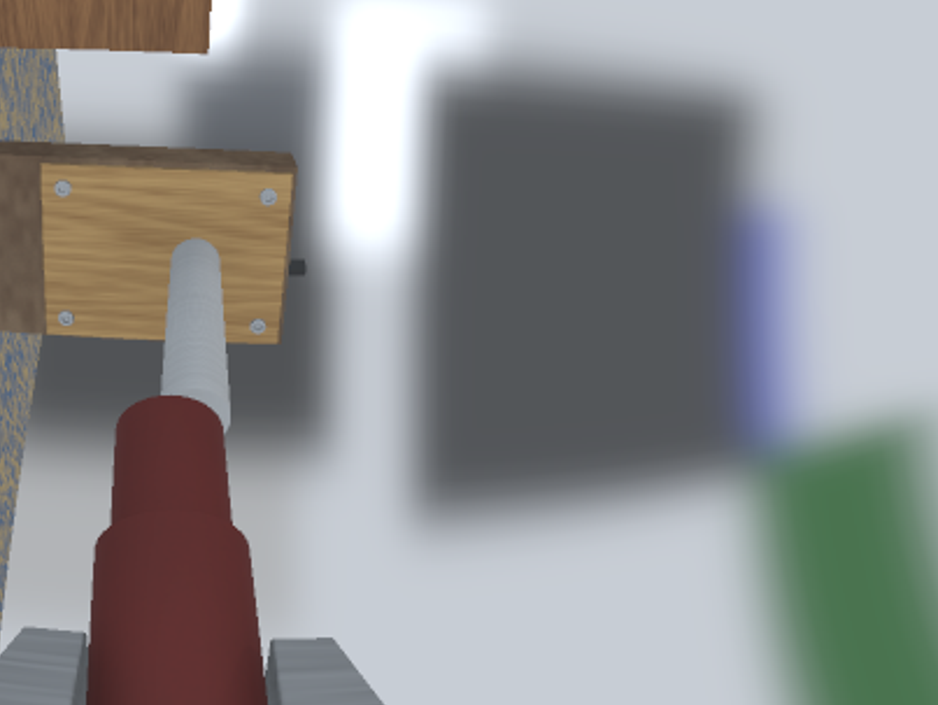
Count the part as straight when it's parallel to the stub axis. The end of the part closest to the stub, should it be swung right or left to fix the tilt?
It should be swung right.
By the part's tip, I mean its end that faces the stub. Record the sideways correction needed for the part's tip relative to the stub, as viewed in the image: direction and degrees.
Right, 2°
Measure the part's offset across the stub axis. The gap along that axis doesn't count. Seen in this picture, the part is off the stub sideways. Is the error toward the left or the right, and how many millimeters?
Toward the left, 4.1 mm
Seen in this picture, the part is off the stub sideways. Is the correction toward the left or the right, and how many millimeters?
Toward the right, 4.1 mm
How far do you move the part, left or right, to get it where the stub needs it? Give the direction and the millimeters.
4.1 mm right
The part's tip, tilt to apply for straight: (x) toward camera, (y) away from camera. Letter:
y
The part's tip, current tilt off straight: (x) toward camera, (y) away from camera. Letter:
x
